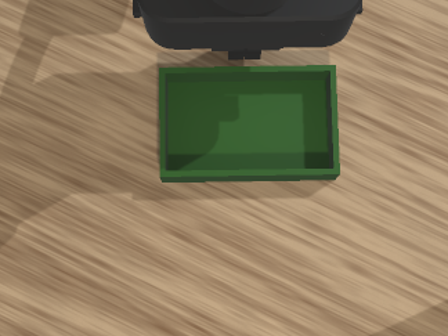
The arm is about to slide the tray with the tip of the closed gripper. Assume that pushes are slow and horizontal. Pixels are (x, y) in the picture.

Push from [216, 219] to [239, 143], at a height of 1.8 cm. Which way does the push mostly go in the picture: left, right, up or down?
up

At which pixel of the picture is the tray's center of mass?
[247, 125]

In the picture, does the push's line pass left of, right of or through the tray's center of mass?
Through it

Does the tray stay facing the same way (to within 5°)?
Yes.
